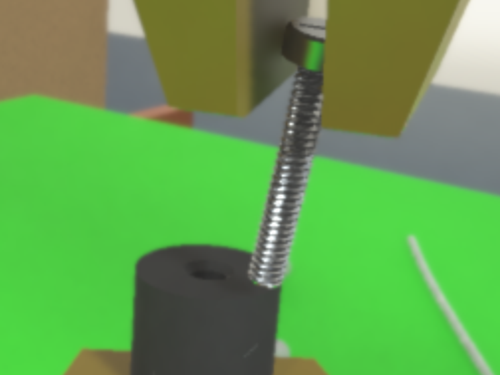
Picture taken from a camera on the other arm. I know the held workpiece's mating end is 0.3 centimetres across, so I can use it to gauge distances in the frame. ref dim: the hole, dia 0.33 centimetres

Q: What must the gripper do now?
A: Swing the held workpiece's rear end 7 deg to the left and 9 deg further from the camera, pivoting on its tip. Shift the held workpiece 4.9 mm to the left and 6.1 mm further from the camera. Then guide it straight in.
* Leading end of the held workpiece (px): (265, 278)
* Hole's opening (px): (208, 269)
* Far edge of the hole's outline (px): (209, 263)
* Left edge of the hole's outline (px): (190, 268)
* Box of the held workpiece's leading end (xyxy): [247, 269, 282, 288]
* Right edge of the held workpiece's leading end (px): (282, 282)
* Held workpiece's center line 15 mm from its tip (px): (305, 112)
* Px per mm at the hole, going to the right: 11.1
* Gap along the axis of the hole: 2.1 mm
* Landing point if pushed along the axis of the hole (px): (262, 301)
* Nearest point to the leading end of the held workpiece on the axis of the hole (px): (210, 248)
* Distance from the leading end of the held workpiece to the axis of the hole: 7.8 mm
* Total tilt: 11 deg
